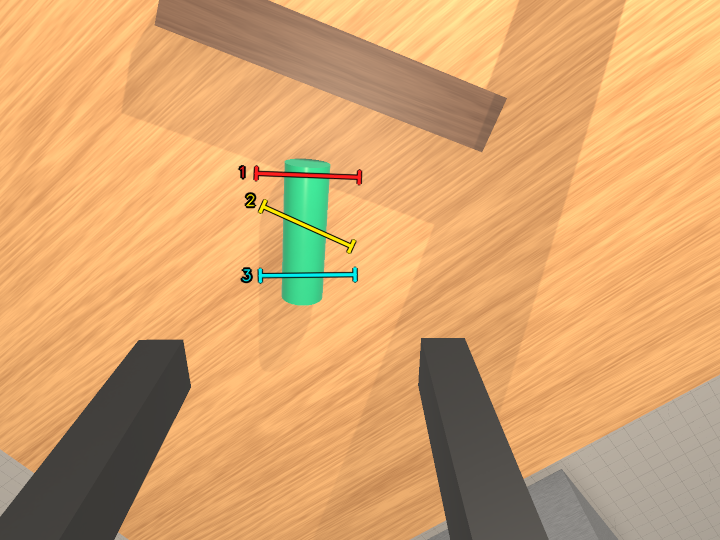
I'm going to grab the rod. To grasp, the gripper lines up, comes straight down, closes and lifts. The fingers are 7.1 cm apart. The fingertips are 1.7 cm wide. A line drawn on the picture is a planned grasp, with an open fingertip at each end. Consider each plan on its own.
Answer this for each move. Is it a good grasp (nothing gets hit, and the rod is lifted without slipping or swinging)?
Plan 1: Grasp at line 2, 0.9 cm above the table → Yes.
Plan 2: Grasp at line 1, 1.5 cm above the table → Yes.
